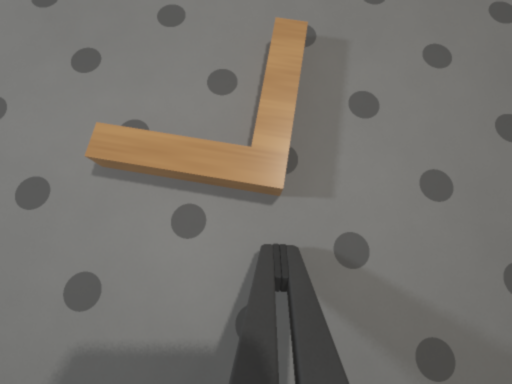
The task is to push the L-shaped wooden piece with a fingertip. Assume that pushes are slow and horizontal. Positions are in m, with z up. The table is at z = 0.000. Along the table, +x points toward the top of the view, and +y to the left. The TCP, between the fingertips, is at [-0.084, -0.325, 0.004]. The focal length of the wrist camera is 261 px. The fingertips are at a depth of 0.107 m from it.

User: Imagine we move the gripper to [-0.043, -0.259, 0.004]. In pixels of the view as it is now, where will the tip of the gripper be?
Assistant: [128, 156]

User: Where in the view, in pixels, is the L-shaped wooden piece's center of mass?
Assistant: [232, 126]

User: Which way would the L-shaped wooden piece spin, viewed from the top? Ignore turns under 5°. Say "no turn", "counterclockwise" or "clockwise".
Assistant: clockwise

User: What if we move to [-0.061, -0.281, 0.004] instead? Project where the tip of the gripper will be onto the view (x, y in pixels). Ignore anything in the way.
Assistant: [174, 194]

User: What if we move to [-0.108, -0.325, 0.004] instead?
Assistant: [279, 315]

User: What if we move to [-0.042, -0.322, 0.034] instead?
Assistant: [275, 120]
